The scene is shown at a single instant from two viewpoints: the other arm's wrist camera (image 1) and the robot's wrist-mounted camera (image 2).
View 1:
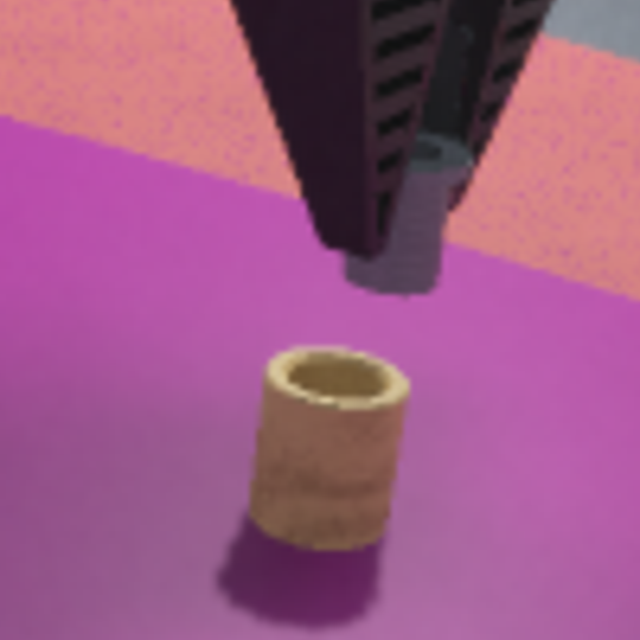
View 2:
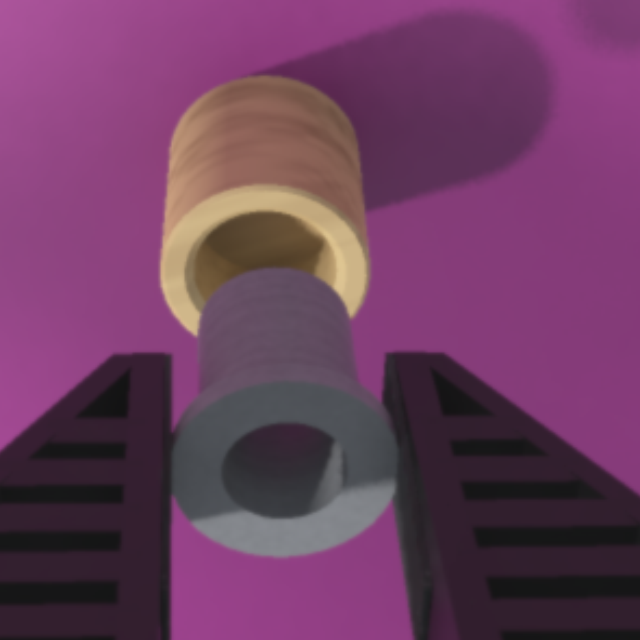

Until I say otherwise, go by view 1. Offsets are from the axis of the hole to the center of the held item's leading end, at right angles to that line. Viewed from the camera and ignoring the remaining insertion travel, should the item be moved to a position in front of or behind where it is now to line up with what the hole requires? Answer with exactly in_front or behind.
behind
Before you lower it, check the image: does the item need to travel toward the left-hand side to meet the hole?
Yes
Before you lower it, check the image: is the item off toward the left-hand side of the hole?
No
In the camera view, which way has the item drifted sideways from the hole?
To the right
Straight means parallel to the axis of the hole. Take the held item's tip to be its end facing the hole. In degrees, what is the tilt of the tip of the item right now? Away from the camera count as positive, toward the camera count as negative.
+2°
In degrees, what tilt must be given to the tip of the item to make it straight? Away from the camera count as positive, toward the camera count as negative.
-2°
